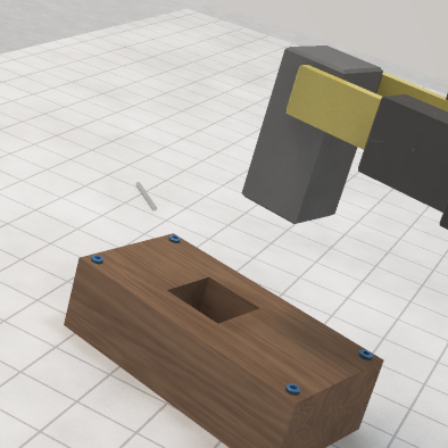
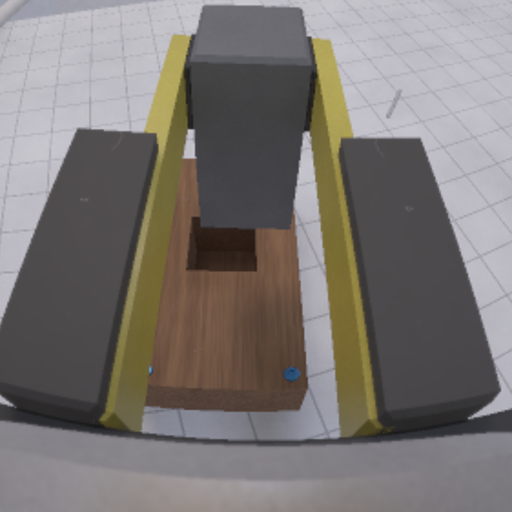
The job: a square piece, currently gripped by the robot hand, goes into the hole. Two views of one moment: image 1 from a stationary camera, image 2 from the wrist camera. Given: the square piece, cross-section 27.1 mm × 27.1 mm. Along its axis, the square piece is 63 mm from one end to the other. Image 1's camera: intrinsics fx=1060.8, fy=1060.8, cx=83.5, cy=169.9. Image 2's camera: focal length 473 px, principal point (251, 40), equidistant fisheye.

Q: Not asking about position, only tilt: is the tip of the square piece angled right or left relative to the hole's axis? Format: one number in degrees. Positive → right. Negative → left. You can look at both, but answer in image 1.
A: -1
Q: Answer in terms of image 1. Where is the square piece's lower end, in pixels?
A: (287, 206)
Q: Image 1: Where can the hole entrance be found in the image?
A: (213, 299)
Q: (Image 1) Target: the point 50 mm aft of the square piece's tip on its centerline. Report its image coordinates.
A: (325, 88)
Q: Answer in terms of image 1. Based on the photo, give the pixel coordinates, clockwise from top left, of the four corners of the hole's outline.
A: (166, 290), (209, 276), (260, 308), (218, 323)
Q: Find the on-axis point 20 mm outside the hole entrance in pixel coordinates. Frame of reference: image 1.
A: (225, 257)
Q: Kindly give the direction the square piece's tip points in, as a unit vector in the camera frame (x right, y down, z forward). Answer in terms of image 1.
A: [-0.22, 0.91, 0.36]
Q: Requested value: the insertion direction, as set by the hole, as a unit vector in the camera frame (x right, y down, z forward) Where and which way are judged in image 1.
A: [-0.20, 0.91, 0.37]
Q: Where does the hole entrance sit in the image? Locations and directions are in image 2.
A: (222, 243)
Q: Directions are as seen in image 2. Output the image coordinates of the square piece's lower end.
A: (246, 197)
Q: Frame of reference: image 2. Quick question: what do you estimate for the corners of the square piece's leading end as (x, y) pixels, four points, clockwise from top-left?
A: (211, 168), (283, 170), (285, 228), (205, 225)
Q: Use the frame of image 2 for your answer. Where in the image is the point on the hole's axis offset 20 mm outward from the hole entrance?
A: (220, 214)
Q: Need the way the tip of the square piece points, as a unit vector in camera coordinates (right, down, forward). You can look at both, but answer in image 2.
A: [-0.03, 0.86, 0.52]
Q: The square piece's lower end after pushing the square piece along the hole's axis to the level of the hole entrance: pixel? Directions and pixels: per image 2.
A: (246, 272)
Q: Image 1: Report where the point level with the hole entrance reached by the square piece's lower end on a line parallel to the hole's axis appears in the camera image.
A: (255, 311)
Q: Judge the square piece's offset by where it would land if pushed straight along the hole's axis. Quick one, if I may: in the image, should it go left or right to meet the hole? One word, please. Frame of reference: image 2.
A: left
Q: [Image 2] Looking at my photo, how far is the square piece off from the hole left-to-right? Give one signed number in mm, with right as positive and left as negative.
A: +9 mm
